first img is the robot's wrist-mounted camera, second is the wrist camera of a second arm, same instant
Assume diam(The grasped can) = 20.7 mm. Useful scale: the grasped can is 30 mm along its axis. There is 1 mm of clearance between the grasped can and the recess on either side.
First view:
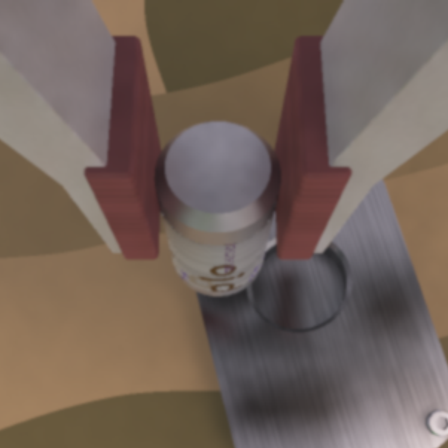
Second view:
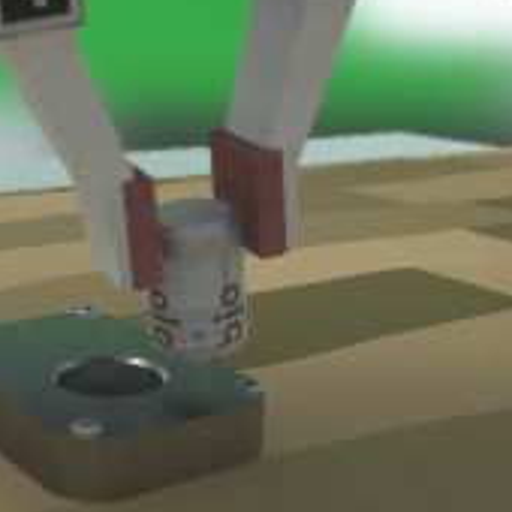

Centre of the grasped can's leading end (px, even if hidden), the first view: [217, 257]
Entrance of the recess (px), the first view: [298, 281]
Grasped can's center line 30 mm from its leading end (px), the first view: [217, 167]
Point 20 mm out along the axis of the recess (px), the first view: [302, 248]
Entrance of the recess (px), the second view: [110, 375]
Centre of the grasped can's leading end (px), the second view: [199, 345]
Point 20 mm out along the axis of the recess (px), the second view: [110, 284]
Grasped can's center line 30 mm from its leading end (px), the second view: [188, 213]
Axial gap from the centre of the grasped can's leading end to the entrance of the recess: 6.3 mm
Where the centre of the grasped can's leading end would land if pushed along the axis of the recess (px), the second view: [199, 373]
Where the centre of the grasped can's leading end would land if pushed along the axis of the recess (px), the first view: [221, 267]

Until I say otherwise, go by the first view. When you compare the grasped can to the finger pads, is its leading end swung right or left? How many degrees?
0°

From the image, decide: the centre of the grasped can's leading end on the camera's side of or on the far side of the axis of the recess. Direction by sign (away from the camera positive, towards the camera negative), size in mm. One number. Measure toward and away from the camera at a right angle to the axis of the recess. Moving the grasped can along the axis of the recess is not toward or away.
7.2

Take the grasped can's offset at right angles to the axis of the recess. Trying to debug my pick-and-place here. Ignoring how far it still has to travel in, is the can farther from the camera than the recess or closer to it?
Farther

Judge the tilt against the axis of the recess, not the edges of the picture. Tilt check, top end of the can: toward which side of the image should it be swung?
Left

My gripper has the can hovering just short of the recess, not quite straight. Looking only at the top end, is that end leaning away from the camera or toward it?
Away from the camera.

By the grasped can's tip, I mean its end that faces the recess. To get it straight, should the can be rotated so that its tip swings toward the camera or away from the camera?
Away from the camera

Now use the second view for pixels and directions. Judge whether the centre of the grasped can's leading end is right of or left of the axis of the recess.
Right

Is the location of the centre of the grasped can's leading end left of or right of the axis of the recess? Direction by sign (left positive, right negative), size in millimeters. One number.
-18.9
